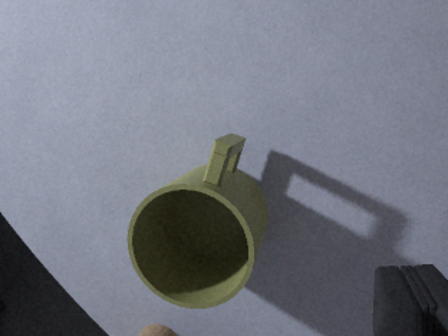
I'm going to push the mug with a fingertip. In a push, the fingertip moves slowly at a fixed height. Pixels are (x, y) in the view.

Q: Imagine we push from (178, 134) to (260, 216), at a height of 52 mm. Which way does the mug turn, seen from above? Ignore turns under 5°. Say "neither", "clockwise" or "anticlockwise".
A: clockwise
